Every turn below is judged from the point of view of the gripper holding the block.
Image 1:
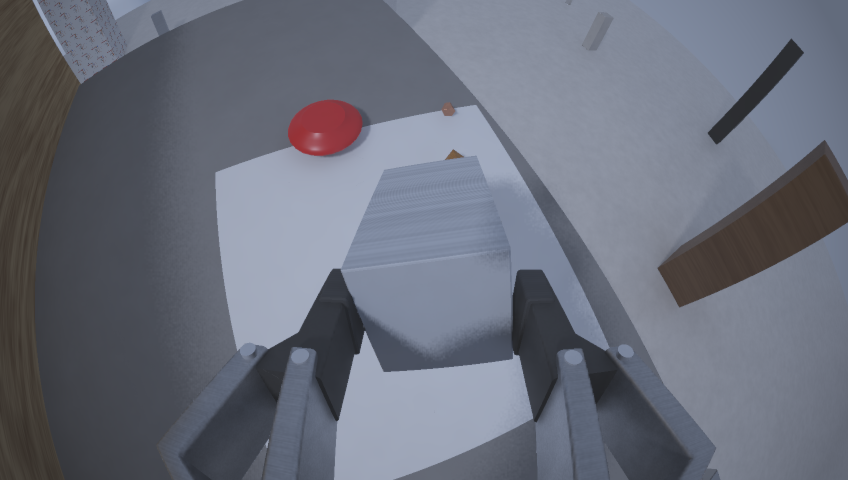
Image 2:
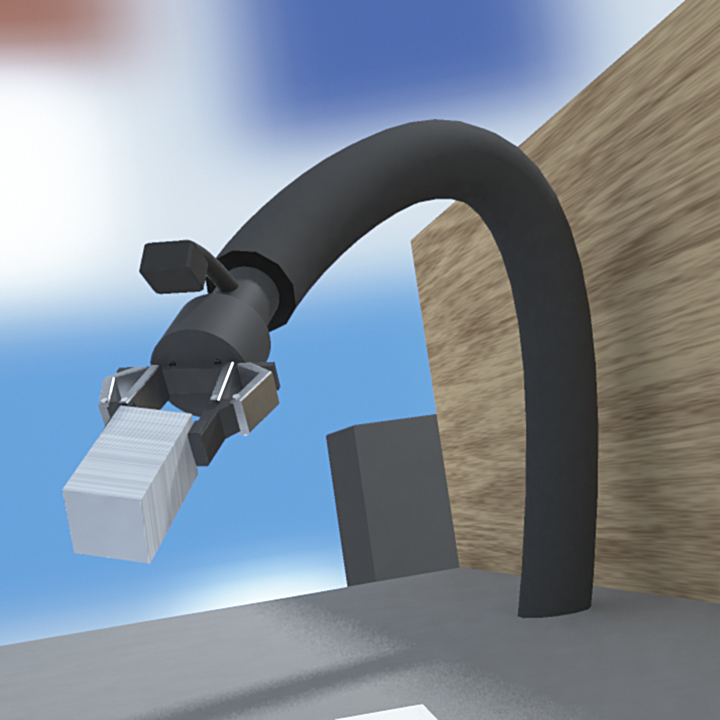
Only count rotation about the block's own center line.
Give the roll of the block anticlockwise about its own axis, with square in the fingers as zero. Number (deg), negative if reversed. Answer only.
9

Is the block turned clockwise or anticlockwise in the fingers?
anticlockwise
